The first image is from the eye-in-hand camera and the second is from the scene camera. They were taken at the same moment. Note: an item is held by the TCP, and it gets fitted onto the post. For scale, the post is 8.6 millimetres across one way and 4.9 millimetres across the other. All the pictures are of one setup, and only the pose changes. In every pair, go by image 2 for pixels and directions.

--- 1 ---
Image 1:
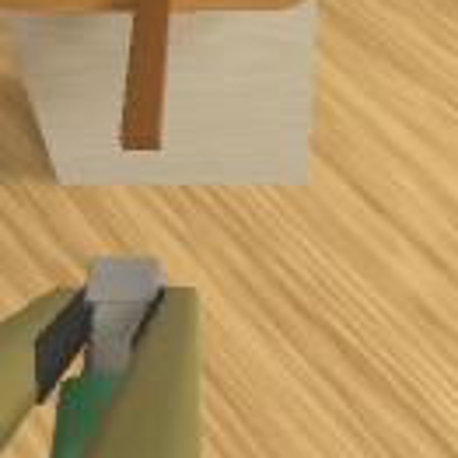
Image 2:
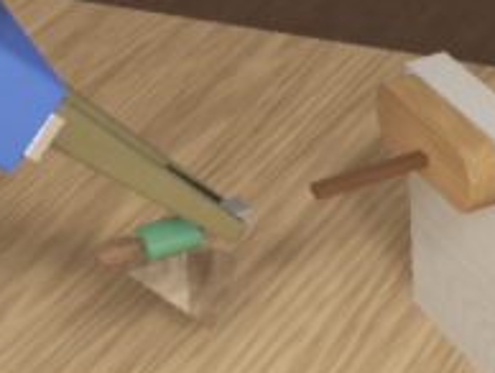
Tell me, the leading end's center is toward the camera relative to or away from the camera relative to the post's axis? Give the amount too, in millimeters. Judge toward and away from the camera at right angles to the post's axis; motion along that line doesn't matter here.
0.0 mm
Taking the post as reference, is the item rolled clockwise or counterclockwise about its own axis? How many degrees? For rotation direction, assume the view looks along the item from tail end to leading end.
0°
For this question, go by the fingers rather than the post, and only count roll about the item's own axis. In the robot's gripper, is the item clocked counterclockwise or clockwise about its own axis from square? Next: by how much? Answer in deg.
0°

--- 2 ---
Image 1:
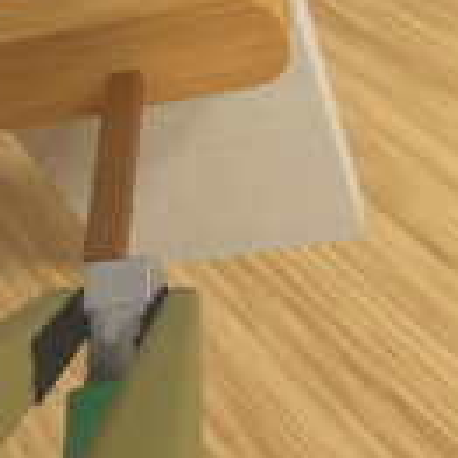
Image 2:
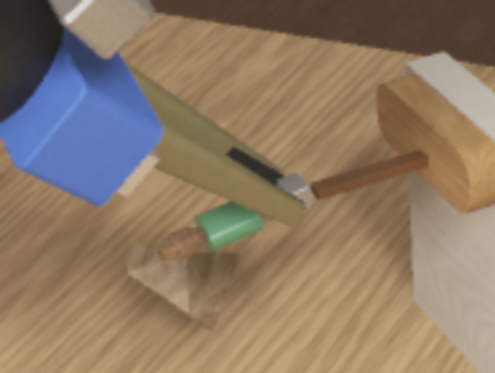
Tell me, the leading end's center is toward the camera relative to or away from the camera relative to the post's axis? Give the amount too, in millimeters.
12.8 mm toward
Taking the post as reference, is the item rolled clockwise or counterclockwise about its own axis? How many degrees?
2° clockwise
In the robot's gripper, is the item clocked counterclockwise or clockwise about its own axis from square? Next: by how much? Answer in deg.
12° counterclockwise

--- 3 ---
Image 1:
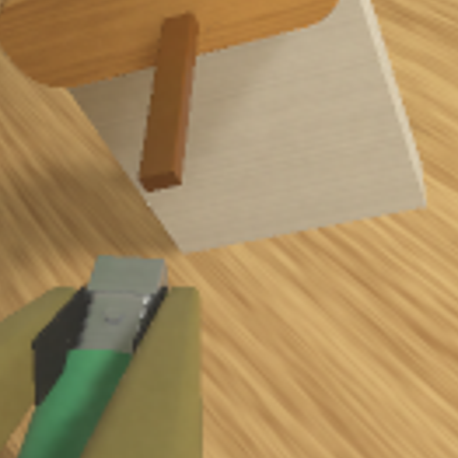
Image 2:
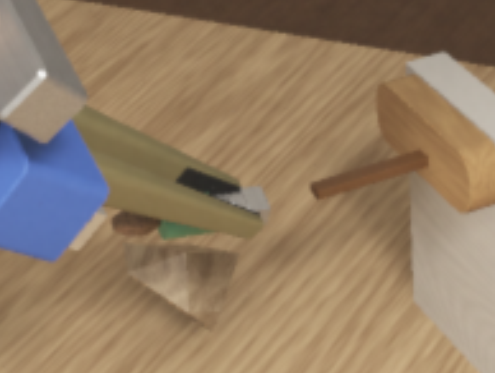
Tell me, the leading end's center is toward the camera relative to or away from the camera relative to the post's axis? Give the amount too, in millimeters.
3.9 mm away
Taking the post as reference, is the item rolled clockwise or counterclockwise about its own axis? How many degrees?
19° clockwise
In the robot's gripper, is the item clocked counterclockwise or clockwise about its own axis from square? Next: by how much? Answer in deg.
1° clockwise

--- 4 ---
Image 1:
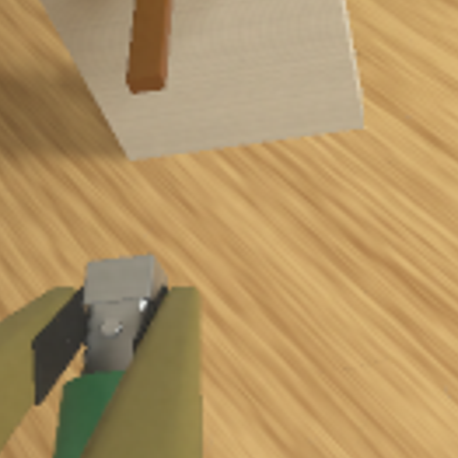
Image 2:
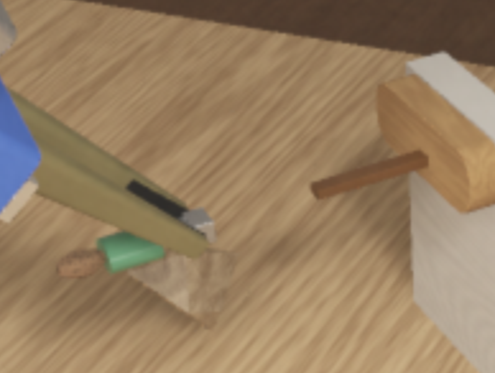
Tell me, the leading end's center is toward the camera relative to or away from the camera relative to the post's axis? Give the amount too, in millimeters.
0.0 mm
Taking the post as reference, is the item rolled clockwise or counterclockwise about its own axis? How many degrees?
0°
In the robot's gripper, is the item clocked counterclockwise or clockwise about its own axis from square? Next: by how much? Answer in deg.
12° counterclockwise

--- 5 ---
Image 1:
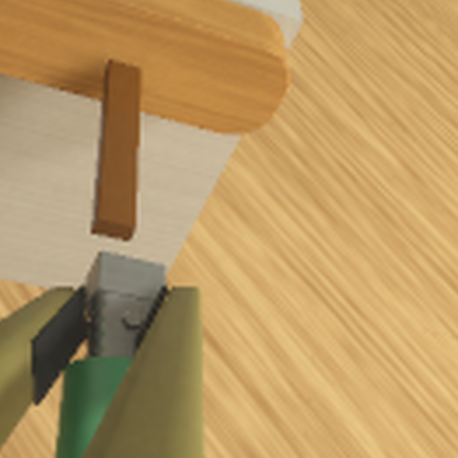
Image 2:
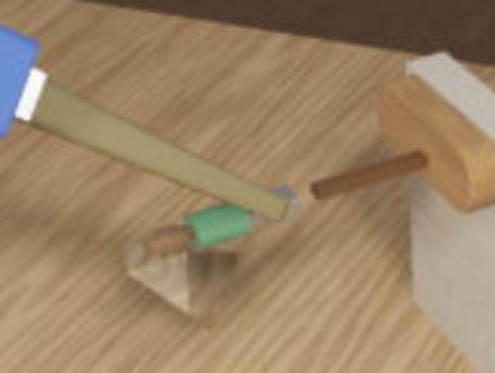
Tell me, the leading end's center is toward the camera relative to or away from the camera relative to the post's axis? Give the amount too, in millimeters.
2.7 mm toward
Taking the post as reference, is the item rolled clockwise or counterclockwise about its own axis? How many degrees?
1° clockwise
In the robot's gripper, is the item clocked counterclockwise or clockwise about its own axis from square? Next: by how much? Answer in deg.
25° clockwise

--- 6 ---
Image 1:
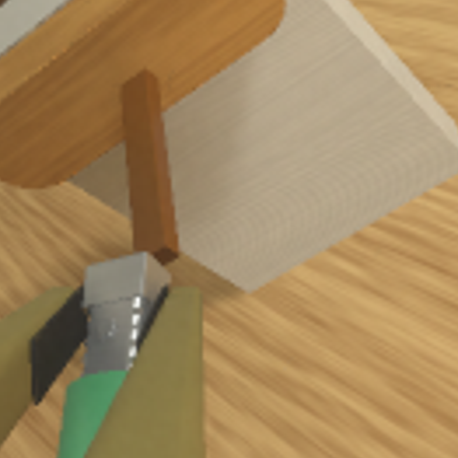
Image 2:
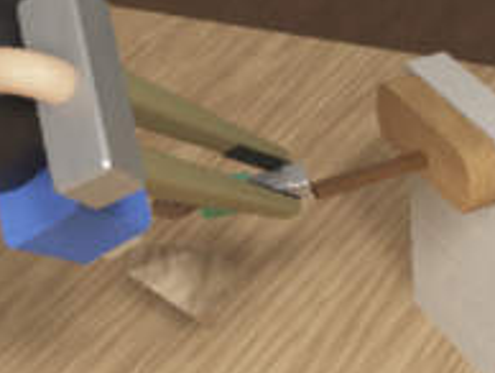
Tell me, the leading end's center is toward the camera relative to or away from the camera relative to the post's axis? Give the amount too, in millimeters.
2.0 mm away
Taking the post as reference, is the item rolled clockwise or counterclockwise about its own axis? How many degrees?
13° clockwise
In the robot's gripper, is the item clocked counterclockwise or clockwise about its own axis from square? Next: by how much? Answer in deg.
23° counterclockwise
